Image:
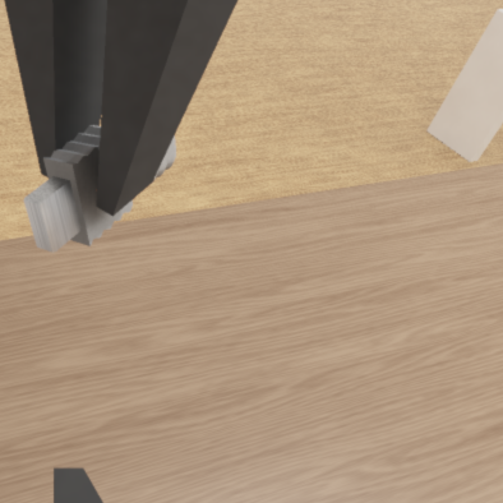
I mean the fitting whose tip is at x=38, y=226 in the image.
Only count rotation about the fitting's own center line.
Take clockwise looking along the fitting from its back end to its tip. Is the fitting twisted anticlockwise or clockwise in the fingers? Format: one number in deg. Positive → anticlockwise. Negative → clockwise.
-18

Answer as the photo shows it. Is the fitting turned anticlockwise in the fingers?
Yes
